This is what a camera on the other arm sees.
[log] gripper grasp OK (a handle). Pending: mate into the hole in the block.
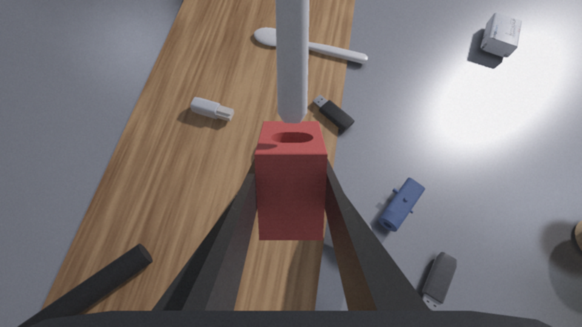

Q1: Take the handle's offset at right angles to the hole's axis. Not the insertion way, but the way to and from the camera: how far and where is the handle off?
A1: 9.0 mm too close to the camera
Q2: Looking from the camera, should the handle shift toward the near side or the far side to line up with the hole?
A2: Far side
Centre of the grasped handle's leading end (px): (292, 122)
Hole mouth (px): (292, 137)
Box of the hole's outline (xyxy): [270, 132, 313, 142]
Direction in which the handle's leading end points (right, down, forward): [0.00, 0.93, 0.37]
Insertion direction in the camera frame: [0.00, 0.91, 0.42]
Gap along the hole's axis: 10.0 mm
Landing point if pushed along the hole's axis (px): (292, 144)
